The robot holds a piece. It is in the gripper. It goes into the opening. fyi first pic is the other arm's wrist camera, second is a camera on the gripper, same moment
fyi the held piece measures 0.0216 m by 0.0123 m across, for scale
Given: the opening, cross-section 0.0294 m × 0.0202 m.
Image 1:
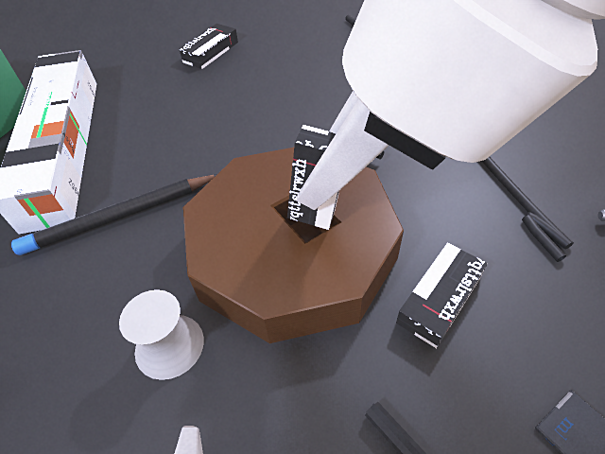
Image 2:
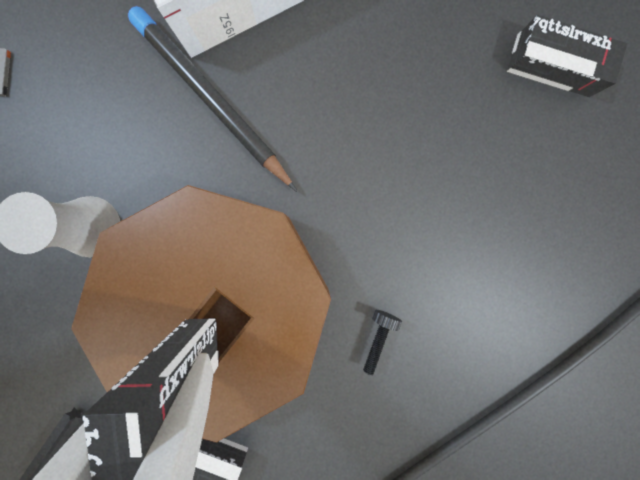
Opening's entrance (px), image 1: (305, 213)
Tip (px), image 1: (311, 215)
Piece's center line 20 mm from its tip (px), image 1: (315, 187)
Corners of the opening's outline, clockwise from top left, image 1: (273, 205), (304, 188), (338, 222), (305, 241)
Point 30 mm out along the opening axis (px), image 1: (302, 171)
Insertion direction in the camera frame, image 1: [0.05, 0.63, 0.77]
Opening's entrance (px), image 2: (211, 330)
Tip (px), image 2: (202, 342)
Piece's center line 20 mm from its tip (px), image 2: (178, 373)
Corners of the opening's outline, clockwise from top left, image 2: (214, 290), (250, 318), (208, 370), (173, 342)
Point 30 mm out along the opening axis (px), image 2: (173, 364)
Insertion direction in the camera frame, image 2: [-0.02, 0.00, 1.00]
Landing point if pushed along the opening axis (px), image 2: (205, 339)
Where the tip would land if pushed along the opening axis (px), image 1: (311, 219)
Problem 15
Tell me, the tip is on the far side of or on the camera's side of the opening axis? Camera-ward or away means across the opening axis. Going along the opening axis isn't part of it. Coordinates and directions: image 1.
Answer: Camera's side
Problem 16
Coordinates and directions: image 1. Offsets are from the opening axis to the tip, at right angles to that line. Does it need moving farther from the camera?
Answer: Yes.
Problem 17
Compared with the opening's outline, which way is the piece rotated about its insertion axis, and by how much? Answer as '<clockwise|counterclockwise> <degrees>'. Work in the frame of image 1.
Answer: counterclockwise 39
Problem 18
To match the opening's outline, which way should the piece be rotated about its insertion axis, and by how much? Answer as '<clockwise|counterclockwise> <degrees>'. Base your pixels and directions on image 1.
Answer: clockwise 39
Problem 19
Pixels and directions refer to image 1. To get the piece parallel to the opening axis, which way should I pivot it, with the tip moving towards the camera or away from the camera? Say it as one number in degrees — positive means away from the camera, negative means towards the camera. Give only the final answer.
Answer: -1
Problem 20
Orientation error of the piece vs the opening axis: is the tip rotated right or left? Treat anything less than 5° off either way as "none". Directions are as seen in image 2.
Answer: none
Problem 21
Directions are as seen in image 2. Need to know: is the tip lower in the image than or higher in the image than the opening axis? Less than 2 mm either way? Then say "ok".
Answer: Lower
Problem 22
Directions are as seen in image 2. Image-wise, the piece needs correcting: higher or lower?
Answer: Higher
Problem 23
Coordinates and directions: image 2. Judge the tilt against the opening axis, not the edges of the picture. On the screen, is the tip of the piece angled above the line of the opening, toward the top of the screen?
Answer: Yes
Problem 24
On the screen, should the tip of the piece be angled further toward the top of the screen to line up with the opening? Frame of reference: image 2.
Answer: No
